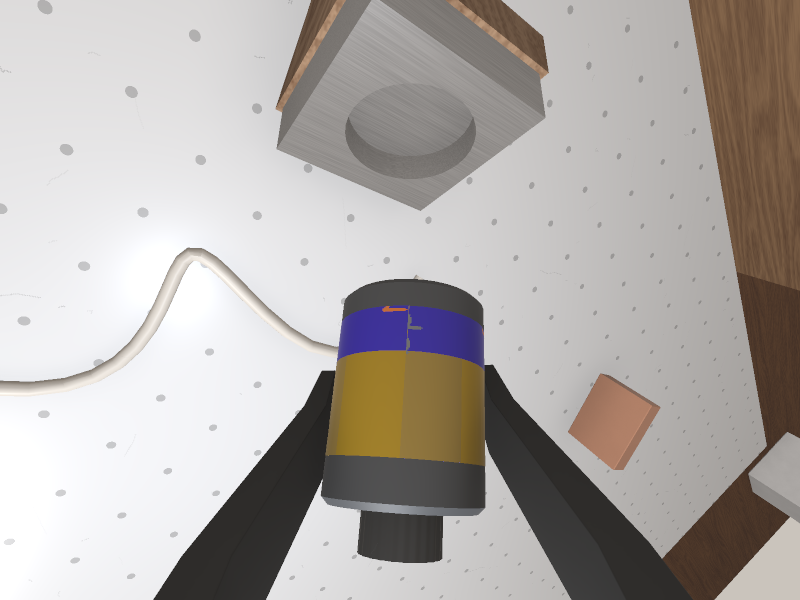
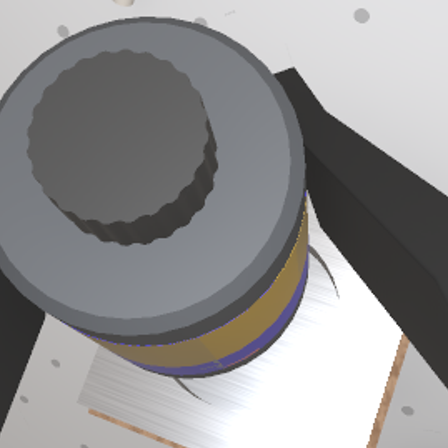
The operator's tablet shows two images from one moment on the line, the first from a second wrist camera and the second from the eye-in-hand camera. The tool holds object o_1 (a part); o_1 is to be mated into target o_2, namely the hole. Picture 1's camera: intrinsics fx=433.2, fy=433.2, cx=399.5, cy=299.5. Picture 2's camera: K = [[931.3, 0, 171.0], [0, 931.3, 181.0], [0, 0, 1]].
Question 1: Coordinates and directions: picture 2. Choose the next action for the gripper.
Swing the part's tail end 3° left, pivoting on its leading end. Then guide it straight in.
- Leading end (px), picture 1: (413, 305)
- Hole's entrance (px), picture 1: (410, 137)
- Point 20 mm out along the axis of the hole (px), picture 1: (409, 176)
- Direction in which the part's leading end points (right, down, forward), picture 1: [0.06, -0.92, 0.38]
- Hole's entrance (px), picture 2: (243, 312)
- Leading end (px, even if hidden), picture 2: (191, 261)
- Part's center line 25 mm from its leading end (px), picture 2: (173, 231)
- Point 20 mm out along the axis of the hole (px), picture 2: (234, 300)
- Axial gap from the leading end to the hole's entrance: 75.8 mm
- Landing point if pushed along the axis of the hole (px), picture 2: (237, 316)
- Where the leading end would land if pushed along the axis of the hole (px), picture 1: (414, 136)
